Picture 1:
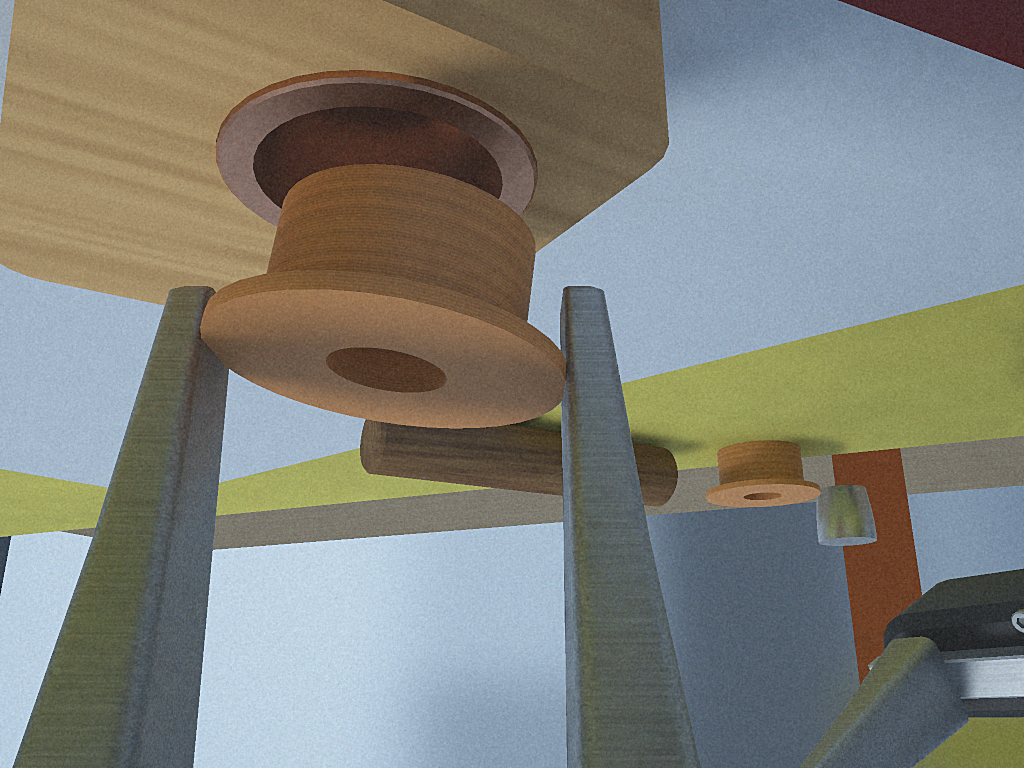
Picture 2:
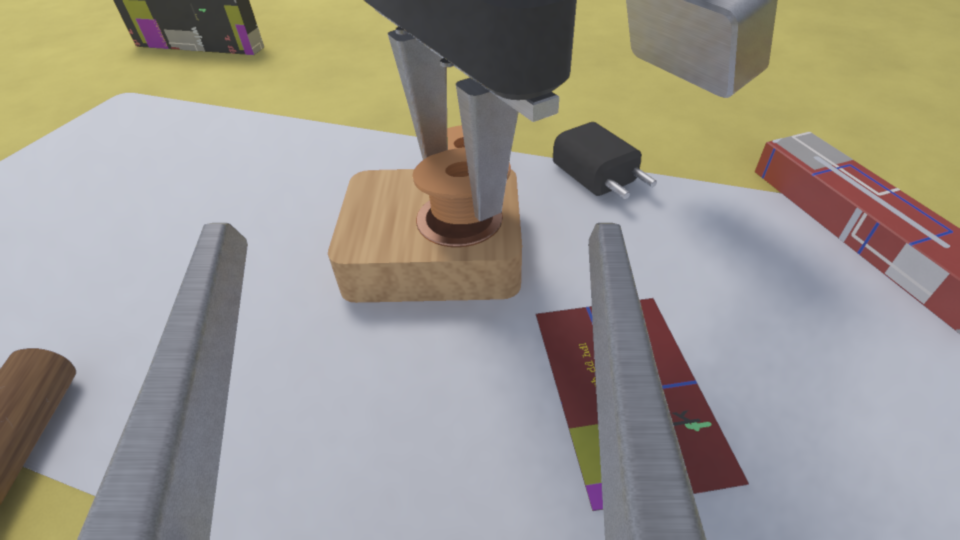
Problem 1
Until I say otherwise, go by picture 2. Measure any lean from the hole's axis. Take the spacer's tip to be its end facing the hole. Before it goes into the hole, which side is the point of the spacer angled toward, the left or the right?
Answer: It's angled toward the right.
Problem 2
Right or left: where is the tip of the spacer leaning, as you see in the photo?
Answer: right
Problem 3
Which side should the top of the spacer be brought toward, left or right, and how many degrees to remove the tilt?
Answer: Right, 2°
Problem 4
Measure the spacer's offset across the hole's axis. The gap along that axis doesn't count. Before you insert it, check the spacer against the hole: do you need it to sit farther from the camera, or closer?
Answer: Farther
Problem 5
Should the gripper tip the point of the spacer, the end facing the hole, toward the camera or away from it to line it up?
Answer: Away from it
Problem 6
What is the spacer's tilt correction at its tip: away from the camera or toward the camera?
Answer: The tip needs 6° away from the camera.
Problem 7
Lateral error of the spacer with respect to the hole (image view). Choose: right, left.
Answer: Right
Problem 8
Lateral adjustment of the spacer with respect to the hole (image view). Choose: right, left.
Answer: Left
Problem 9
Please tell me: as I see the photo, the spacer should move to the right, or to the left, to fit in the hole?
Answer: To the left
